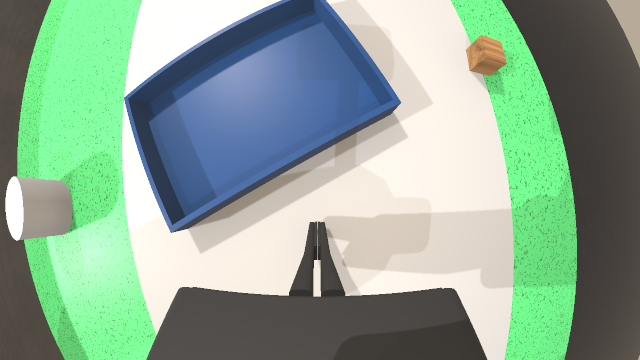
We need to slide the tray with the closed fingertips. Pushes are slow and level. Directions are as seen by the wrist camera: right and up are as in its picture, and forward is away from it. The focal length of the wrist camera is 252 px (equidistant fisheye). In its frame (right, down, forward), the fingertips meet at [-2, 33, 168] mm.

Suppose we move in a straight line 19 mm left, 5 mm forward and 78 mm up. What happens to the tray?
It slides, and turns counterclockwise by about 15° (seen from above).
